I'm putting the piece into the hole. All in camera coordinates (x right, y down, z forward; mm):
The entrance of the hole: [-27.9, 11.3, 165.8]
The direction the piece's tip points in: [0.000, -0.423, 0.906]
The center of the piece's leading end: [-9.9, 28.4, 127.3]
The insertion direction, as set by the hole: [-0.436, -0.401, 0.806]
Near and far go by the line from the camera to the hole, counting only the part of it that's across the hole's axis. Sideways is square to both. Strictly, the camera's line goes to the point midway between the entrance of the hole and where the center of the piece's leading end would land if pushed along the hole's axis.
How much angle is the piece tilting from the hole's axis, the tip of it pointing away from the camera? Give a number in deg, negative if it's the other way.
12
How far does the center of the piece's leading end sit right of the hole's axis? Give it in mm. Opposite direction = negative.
-1
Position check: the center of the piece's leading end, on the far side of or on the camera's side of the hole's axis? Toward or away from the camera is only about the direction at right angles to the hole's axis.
camera's side
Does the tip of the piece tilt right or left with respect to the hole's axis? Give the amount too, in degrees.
right, 23°
